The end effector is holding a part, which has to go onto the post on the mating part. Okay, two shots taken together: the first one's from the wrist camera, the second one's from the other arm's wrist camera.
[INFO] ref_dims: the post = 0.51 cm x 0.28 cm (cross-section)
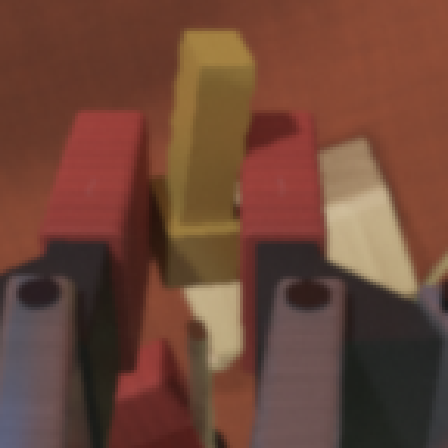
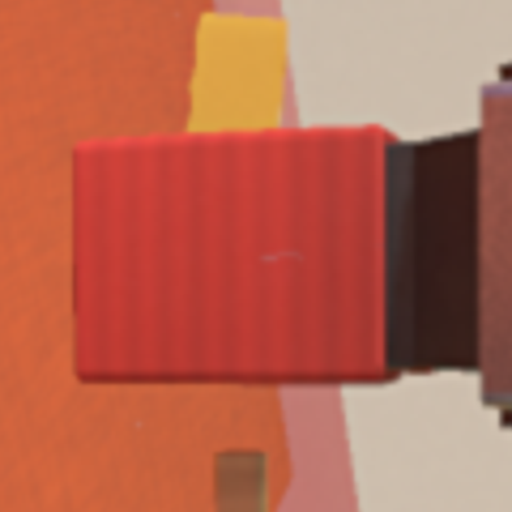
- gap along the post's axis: 11 mm
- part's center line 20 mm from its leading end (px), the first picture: [207, 131]
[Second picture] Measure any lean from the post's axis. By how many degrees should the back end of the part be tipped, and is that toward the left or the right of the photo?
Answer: 5.4°, toward the left.
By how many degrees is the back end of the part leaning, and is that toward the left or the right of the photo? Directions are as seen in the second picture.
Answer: 5.4°, toward the right.
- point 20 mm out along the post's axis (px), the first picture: [192, 209]
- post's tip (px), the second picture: [240, 452]
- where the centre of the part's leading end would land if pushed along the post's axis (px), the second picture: [215, 452]
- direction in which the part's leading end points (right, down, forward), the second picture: [-0.09, 1.00, 0.04]
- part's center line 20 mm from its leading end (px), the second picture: [234, 138]
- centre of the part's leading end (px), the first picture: [190, 256]
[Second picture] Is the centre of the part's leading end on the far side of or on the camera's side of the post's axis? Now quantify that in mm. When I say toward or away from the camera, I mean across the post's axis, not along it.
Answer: 0 mm
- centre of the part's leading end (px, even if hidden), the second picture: [214, 340]
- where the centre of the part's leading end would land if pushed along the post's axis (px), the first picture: [193, 318]
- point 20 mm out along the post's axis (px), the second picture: [239, 244]
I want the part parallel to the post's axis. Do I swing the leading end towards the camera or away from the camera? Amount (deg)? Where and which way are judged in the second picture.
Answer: 6.8 deg away
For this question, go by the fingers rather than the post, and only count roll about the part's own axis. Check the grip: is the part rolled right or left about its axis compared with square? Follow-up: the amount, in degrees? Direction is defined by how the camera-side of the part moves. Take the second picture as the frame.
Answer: 16.5 deg right
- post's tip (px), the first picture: [197, 329]
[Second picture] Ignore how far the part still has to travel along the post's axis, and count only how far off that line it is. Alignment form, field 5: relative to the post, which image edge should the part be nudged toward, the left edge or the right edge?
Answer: Right edge
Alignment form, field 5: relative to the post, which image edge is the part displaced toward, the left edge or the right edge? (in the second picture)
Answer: Left edge
